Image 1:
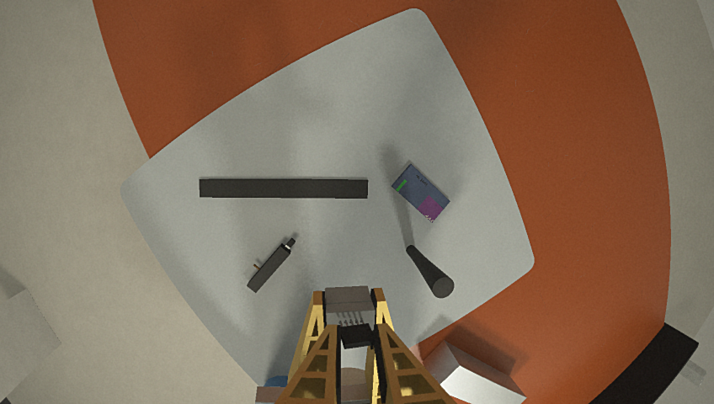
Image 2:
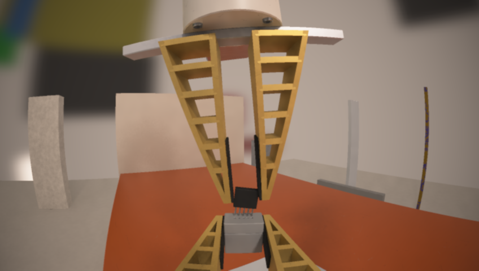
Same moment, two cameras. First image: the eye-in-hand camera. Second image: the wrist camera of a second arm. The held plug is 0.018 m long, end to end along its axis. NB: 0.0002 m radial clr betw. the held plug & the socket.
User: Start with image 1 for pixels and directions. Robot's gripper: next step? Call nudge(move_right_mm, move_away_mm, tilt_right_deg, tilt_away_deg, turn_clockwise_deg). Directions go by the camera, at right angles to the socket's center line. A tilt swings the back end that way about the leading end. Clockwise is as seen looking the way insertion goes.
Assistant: nudge(-0.2, 1.9, -7, -2, -1)
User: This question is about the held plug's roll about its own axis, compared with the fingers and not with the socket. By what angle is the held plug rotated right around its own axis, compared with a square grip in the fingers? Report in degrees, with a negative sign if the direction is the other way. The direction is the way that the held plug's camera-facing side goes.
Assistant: +1
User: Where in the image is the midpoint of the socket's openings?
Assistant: (350, 322)
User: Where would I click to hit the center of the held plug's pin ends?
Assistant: (350, 319)
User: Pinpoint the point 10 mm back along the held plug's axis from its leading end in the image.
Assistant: (355, 333)
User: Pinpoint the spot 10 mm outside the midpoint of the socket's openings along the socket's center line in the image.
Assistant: (353, 335)
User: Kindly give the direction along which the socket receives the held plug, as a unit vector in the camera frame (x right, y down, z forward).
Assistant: [-0.12, -0.26, 0.96]
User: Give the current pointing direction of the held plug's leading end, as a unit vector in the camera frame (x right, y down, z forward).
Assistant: [-0.24, -0.27, 0.93]
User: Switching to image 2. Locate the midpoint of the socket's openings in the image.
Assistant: (243, 217)
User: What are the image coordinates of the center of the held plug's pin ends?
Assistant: (243, 215)
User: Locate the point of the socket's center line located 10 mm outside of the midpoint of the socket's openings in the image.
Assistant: (243, 203)
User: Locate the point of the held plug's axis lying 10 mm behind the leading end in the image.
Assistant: (245, 201)
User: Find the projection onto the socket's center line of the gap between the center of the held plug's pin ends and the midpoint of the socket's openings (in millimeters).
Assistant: 0.8
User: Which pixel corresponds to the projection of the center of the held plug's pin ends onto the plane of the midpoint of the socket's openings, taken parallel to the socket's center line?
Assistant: (243, 216)
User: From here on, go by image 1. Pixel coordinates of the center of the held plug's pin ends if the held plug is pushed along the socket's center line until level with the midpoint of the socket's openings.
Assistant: (350, 318)
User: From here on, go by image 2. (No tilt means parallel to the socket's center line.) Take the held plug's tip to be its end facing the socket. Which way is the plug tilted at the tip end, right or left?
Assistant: Left
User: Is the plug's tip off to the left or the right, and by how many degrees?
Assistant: The left, 7°
